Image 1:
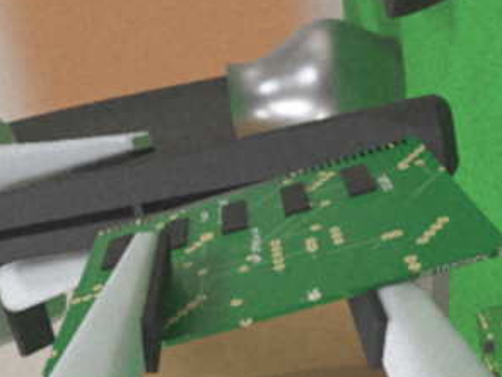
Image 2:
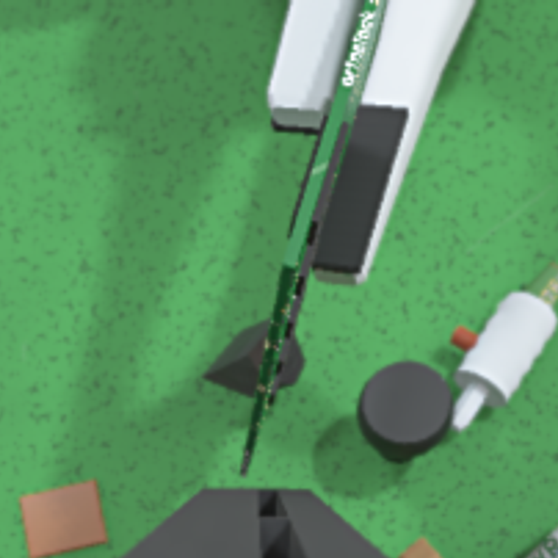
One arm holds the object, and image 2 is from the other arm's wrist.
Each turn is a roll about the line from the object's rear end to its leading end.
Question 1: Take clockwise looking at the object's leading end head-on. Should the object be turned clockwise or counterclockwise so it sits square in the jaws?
Counterclockwise

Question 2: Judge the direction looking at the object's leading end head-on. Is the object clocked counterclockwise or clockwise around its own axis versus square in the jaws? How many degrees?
17.1° clockwise

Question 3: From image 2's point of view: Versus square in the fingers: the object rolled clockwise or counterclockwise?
Clockwise

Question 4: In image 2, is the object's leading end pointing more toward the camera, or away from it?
Toward

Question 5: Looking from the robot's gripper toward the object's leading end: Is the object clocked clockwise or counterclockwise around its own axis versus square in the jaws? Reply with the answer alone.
Counterclockwise
